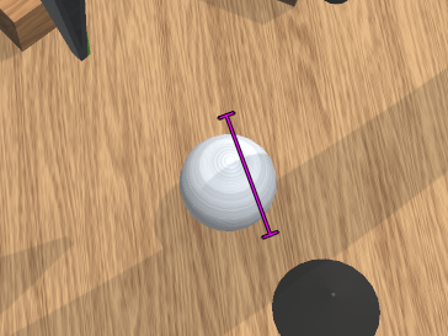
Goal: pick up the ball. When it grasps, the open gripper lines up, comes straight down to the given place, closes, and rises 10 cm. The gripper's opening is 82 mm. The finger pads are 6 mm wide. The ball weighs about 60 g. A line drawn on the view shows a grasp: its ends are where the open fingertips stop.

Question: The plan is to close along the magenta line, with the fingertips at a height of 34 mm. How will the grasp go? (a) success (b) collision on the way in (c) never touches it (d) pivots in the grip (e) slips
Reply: a
